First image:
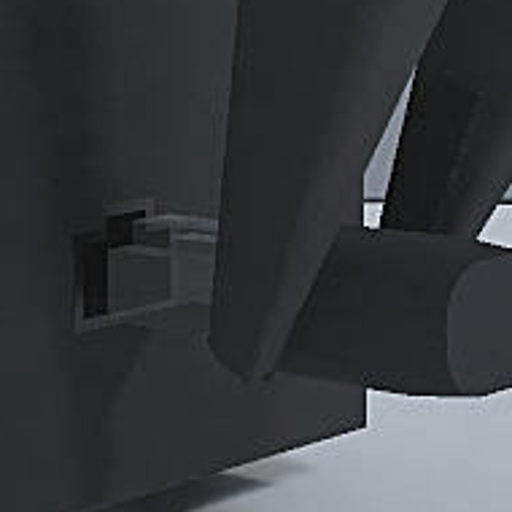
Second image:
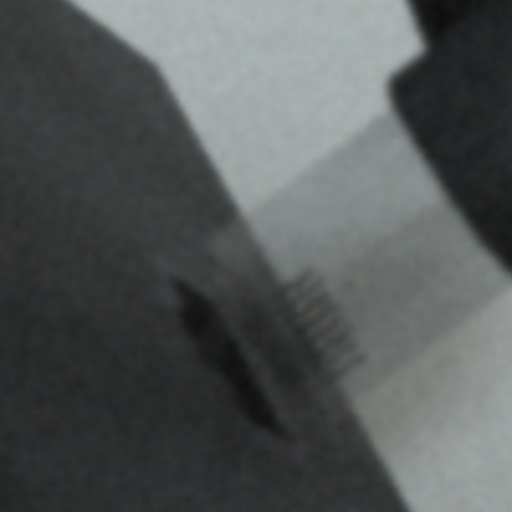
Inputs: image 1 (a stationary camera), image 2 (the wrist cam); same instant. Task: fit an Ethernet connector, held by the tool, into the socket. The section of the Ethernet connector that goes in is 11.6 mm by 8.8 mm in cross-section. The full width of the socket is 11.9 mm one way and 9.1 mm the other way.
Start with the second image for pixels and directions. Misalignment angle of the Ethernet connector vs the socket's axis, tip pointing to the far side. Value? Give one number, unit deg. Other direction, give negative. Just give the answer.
0
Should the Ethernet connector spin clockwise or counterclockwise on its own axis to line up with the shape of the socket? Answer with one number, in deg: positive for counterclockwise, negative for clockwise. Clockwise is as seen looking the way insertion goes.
0
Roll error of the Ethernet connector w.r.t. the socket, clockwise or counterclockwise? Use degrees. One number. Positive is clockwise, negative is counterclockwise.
0
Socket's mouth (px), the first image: (127, 272)
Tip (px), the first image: (149, 275)
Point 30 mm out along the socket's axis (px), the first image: (379, 307)
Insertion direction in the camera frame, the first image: [-0.77, -0.04, 0.64]
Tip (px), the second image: (266, 333)
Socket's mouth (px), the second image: (229, 359)
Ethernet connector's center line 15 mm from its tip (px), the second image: (460, 190)
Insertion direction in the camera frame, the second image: [-0.80, 0.59, 0.11]
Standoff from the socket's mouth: 2.8 mm
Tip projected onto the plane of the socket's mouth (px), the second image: (230, 360)
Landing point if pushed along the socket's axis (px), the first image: (126, 272)
